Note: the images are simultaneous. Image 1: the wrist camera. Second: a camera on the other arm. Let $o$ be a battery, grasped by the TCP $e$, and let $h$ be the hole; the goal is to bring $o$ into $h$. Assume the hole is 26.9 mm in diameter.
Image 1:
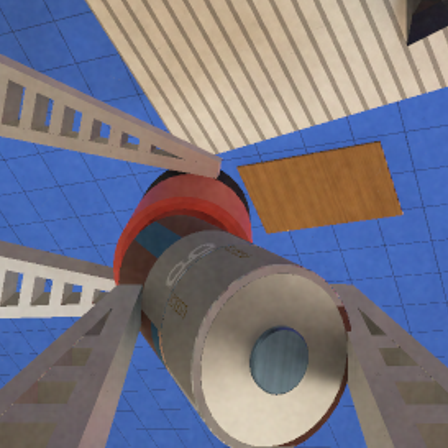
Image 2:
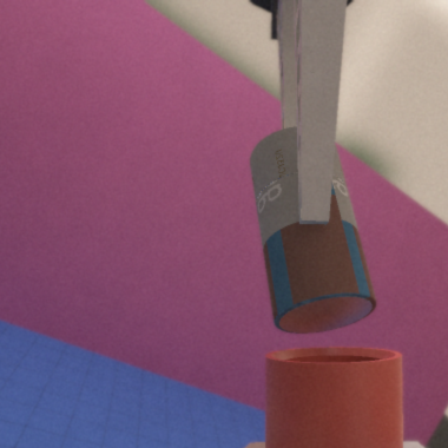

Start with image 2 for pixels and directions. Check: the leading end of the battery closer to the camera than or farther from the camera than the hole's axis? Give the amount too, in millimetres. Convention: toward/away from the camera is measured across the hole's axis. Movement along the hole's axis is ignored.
1 mm closer
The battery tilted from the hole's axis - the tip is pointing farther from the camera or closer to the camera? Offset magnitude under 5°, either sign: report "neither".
closer
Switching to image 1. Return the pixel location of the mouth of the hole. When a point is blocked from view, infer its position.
(183, 267)
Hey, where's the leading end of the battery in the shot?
(176, 274)
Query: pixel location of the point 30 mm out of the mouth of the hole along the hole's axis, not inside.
(170, 328)
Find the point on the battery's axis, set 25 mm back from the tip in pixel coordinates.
(216, 307)
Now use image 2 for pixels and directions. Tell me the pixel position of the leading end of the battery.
(326, 316)
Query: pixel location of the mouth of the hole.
(333, 353)
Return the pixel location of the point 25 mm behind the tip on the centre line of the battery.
(308, 230)
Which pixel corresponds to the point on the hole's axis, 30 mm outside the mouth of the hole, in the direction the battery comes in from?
(332, 234)
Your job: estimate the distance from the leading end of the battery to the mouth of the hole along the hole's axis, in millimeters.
9
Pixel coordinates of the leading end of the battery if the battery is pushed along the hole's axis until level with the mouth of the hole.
(326, 354)
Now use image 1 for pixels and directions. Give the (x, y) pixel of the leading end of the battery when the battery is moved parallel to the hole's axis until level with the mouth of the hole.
(180, 259)
